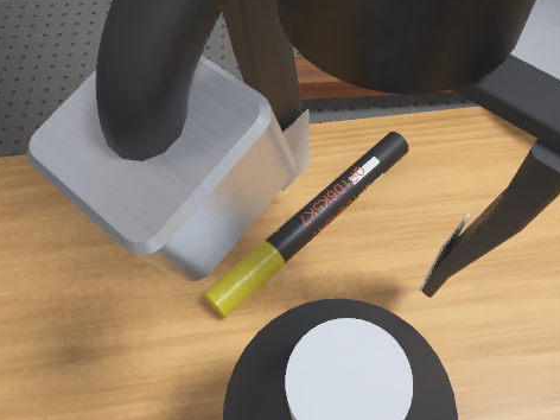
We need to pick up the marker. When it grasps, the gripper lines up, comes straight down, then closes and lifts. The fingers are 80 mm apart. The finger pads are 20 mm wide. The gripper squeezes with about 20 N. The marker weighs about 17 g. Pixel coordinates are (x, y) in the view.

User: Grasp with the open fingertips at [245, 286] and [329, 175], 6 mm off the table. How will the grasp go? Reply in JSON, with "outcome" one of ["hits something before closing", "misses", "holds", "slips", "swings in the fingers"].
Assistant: {"outcome": "hits something before closing"}
